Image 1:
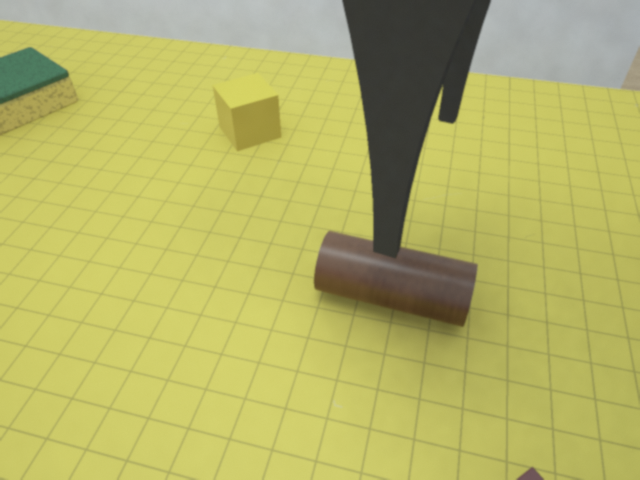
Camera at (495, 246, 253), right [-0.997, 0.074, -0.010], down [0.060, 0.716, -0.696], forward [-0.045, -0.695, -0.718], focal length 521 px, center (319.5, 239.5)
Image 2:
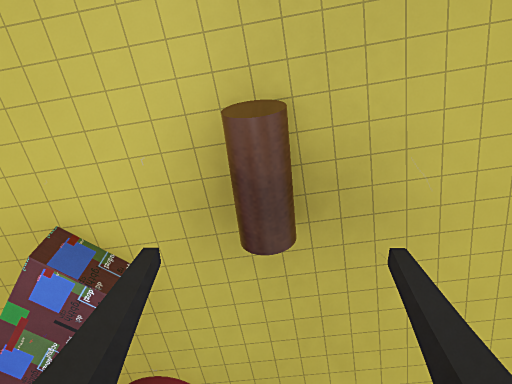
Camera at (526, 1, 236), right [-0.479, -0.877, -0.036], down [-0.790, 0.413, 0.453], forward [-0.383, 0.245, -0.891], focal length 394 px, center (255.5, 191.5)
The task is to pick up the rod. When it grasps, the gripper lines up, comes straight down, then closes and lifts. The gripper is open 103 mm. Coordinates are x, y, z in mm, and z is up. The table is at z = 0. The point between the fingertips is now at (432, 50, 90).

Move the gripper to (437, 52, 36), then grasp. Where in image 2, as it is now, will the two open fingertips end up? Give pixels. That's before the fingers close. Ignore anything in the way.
(175, 193) and (357, 192)

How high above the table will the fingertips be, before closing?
36 mm

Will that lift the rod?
No
